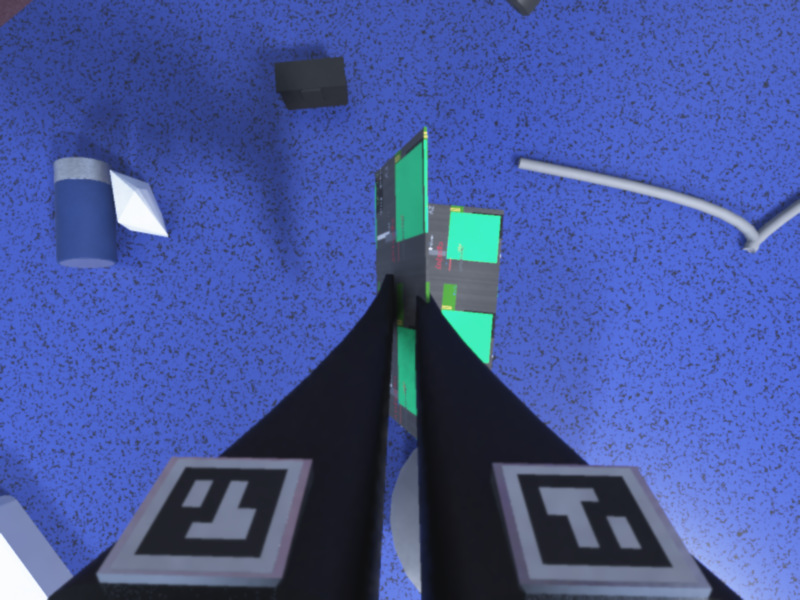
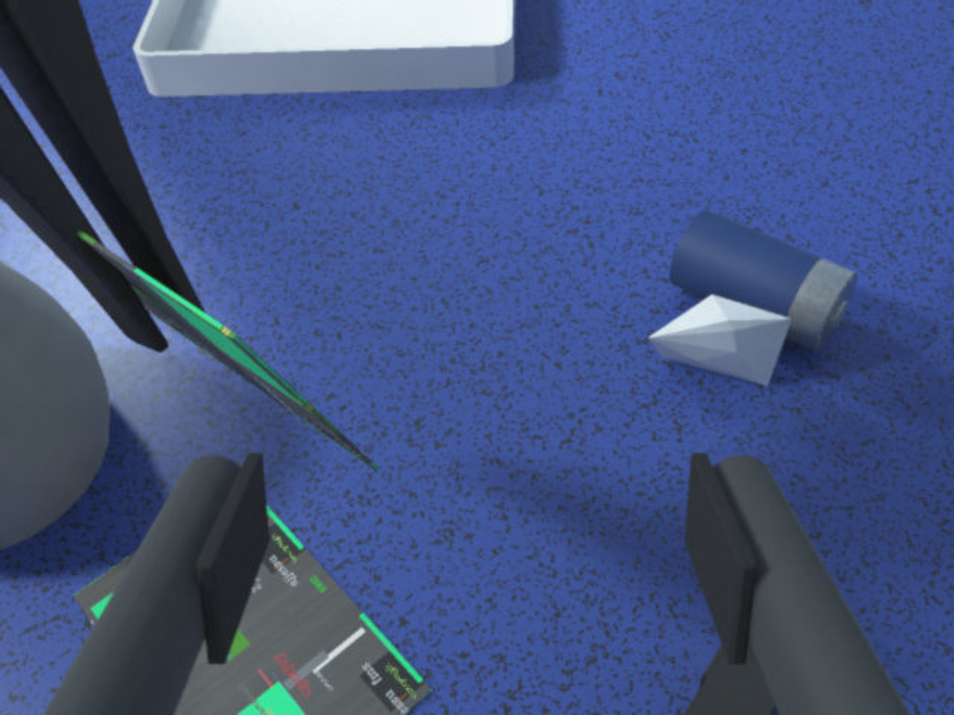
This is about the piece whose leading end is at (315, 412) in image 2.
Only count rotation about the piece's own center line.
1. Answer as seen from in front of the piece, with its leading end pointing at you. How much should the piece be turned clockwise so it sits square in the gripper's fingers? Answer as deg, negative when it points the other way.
17
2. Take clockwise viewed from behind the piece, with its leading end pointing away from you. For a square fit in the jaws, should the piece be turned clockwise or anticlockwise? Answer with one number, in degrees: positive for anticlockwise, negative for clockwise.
17
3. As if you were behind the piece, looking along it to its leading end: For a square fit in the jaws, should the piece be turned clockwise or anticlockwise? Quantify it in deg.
17 degrees anticlockwise
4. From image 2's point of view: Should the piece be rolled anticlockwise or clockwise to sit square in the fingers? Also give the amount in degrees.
17 degrees clockwise
